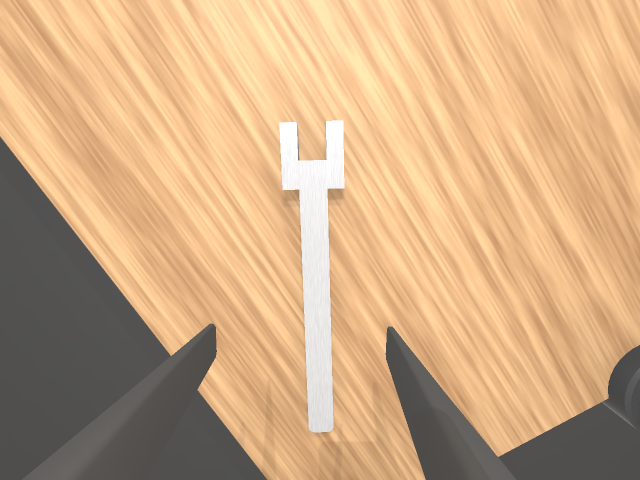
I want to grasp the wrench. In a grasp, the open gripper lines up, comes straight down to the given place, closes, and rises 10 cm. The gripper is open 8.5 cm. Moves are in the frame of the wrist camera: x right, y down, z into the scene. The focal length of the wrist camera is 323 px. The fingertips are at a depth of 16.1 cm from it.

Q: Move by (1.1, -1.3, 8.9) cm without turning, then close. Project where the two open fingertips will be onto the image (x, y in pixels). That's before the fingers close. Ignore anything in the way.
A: (267, 287) and (377, 289)

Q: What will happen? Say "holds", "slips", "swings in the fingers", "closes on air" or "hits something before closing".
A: closes on air
